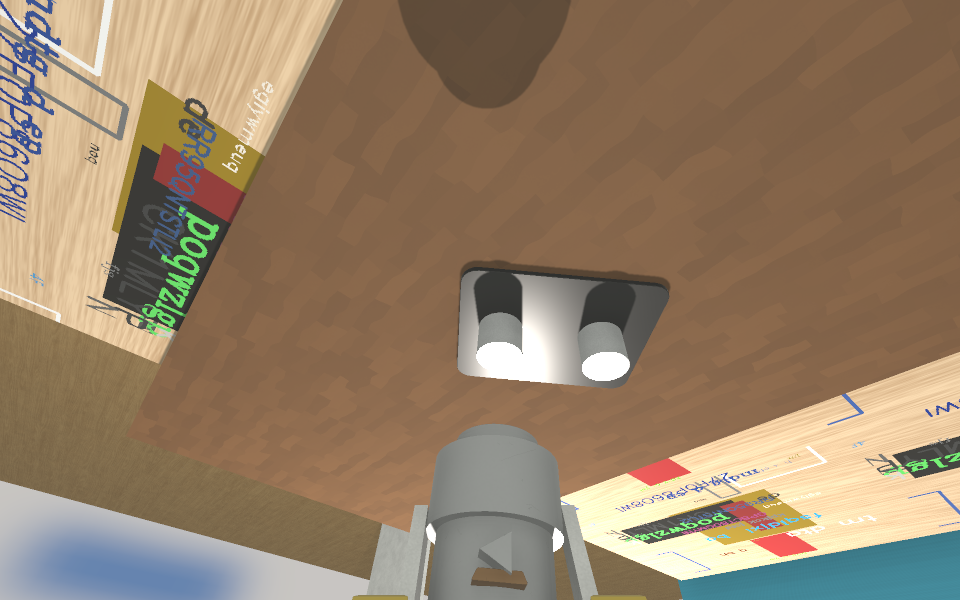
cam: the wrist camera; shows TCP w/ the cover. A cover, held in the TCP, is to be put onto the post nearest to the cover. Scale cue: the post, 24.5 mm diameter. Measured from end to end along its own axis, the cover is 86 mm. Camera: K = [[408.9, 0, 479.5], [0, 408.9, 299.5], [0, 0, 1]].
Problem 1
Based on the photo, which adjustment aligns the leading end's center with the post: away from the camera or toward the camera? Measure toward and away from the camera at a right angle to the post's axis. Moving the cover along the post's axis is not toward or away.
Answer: away
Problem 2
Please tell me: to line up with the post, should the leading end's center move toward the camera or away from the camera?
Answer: away
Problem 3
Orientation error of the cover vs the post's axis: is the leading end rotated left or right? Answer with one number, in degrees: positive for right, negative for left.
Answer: 0
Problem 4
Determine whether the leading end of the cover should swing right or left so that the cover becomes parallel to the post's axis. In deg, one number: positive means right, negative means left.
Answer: 0
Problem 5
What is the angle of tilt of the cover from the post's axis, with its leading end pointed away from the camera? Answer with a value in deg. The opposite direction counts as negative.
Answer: 0
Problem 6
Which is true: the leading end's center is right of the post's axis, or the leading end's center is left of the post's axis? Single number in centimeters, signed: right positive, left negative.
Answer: +0.02
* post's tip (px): x=499, y=357
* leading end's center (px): x=497, y=445
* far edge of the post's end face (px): x=499, y=371
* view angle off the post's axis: 50 deg
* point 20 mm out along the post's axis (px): x=498, y=388
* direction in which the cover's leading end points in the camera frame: [0.06, -0.67, 0.74]
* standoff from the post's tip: 5.63 cm
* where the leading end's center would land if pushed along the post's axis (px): x=500, y=341
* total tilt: 0 deg
